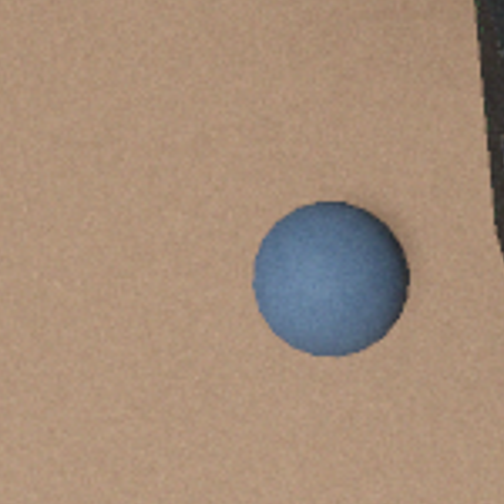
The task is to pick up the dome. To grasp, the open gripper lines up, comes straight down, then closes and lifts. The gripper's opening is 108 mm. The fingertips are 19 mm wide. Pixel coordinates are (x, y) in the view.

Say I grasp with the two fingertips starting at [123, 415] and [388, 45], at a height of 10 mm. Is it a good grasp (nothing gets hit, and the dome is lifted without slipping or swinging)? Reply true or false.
false
